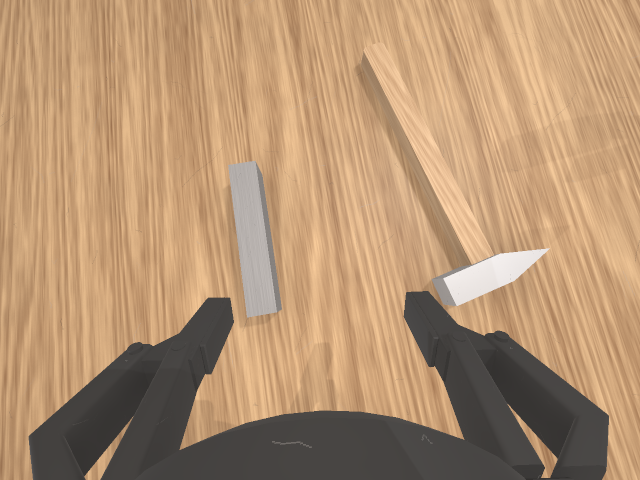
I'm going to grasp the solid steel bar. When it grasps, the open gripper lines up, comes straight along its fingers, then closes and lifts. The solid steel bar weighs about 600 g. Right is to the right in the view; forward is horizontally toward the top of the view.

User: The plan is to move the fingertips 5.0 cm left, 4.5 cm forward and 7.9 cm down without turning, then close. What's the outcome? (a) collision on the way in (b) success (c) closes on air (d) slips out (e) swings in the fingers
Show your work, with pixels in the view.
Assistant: Open fingertips: [202, 243] and [307, 240]
Their height above the table: 2.3 cm
Way in: clear.
The fingers overlap it by 1.1 cm from their tips.
Width at the pads: 2.4 cm
Once gripped, the pads press on it about 5° from head-on.
Weight: about 600 g
Center of mass: [255, 238]
The pads can hold that.
Answer: b

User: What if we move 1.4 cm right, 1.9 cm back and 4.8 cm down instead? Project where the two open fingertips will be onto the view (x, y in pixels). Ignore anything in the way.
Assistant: [276, 333] and [404, 329]

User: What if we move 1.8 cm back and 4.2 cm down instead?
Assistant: [251, 333] and [385, 329]
